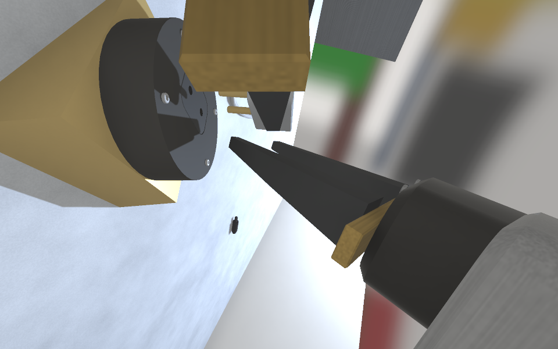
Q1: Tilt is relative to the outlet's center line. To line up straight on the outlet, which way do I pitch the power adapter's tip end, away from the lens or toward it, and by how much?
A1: Toward the lens, 3°

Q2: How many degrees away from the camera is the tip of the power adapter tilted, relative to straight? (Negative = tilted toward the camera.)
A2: 3°

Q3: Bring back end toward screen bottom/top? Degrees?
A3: Toward screen top, 5°

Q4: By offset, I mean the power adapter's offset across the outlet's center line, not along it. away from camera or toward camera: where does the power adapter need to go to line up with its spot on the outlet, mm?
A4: away from camera, 6.4 mm

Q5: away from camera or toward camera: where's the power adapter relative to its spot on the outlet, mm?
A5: toward camera, 6.4 mm
